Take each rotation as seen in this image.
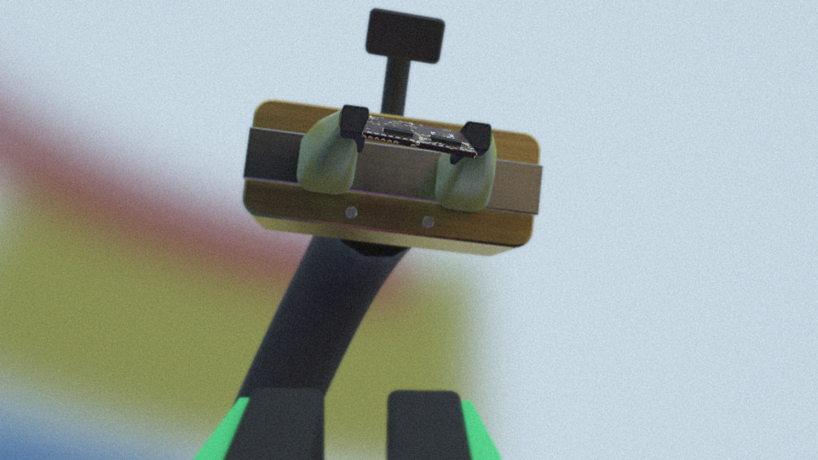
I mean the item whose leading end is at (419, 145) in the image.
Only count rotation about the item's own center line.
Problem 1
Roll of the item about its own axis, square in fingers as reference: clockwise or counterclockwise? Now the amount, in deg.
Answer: 3° clockwise
